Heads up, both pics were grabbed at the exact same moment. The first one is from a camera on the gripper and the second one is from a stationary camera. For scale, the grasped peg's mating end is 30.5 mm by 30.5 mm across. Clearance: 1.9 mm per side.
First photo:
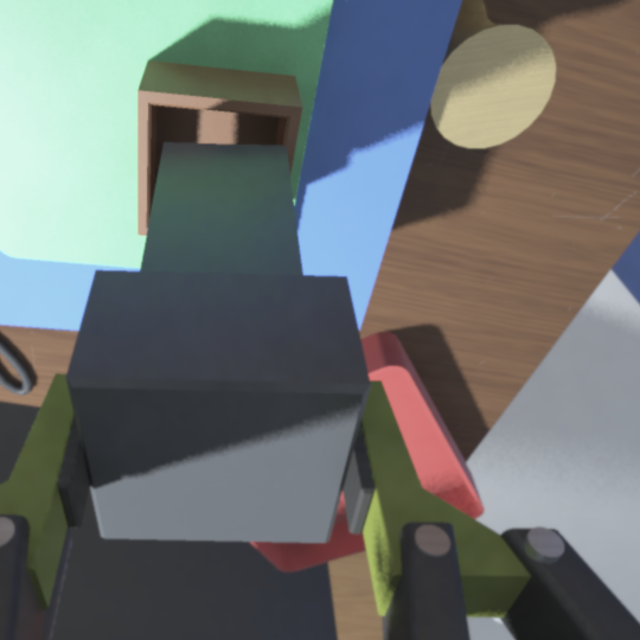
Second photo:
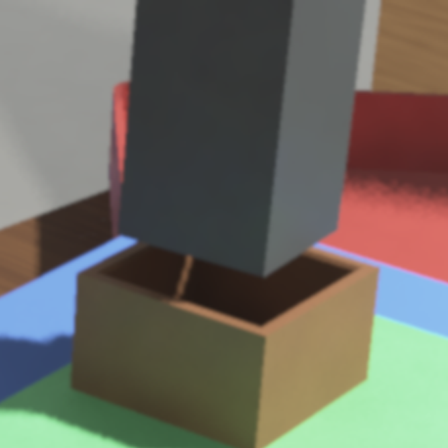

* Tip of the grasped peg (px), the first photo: [223, 198]
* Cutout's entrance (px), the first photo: [213, 175]
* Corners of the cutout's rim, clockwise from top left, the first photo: [151, 105], [287, 119], [268, 236], [149, 226]
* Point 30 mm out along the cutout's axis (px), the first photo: [211, 234]
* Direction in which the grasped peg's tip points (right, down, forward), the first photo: [0.01, -0.69, 0.73]
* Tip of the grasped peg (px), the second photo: [228, 232]
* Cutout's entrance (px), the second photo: [230, 269]
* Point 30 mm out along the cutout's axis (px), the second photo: [243, 116]
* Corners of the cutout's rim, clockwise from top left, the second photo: [101, 272], [203, 219], [356, 267], [260, 325]
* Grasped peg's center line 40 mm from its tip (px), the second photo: [250, 23]
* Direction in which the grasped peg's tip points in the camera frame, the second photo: [-0.08, 0.89, 0.45]
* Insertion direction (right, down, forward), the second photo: [-0.06, 0.88, 0.48]
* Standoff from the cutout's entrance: 5.5 mm
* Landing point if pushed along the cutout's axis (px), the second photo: [226, 259]
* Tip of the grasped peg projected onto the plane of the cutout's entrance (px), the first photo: [224, 188]

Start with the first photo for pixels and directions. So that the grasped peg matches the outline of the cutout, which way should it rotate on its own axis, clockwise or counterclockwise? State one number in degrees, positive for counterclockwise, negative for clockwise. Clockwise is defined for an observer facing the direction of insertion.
-4

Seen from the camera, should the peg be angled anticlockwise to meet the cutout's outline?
No

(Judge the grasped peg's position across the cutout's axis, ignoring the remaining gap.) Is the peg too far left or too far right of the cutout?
right

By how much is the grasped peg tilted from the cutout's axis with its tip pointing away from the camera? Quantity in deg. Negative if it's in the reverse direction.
-2

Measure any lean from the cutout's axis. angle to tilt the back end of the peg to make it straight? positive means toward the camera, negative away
+2°

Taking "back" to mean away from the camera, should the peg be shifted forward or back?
forward
